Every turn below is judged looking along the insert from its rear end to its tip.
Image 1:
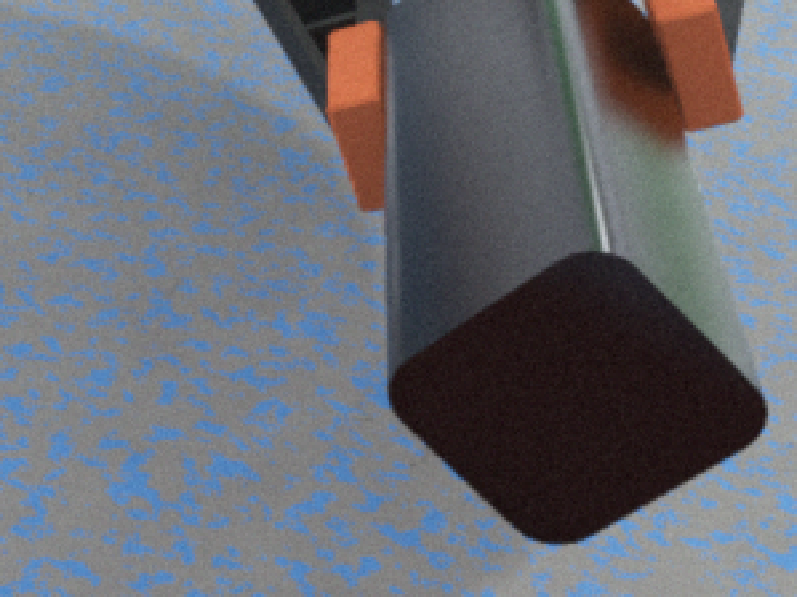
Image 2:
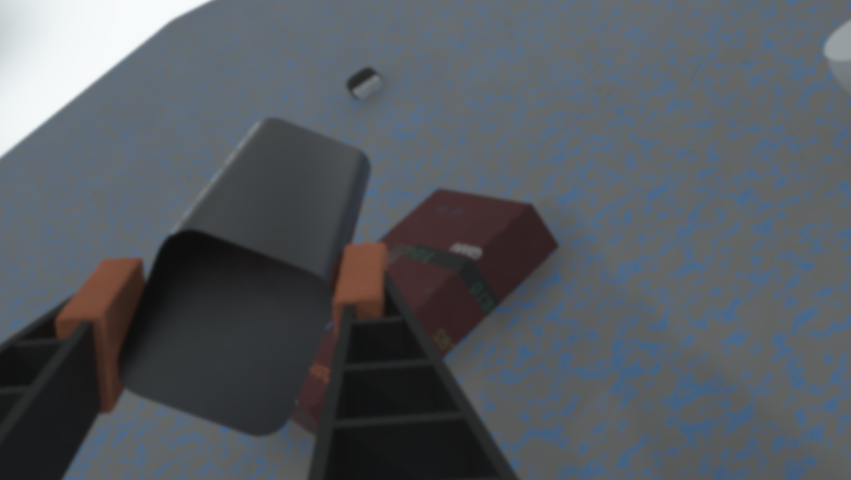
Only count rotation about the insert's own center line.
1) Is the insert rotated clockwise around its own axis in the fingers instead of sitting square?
Yes
